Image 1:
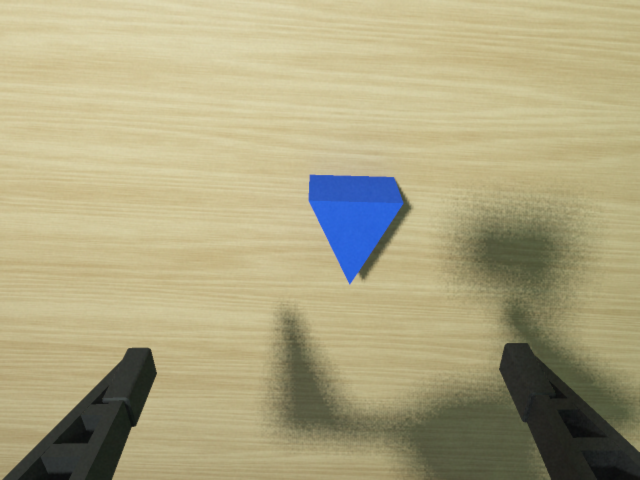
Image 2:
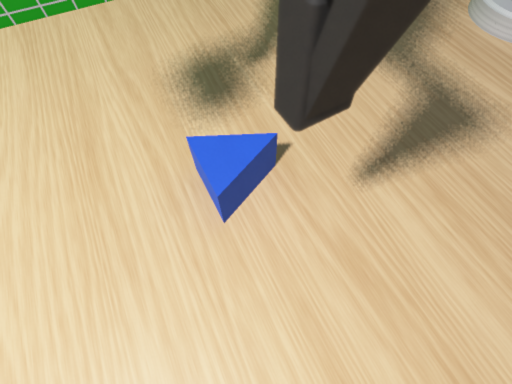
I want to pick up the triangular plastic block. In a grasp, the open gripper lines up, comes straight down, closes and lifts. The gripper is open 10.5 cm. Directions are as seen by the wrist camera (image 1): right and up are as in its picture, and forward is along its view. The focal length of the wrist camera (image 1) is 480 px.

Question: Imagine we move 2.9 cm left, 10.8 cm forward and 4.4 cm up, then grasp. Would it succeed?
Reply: No

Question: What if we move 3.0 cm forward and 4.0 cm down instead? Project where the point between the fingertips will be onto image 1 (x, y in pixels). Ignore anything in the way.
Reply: [326, 447]

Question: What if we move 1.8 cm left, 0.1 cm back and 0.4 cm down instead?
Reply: [266, 374]

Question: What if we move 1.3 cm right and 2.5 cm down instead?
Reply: [369, 442]

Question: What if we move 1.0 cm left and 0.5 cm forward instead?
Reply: [295, 354]

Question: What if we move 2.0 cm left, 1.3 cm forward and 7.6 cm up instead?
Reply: [265, 118]

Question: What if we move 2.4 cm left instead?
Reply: [249, 358]

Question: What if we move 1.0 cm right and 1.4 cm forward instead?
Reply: [356, 348]

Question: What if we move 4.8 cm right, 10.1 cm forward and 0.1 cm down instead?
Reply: [417, 312]
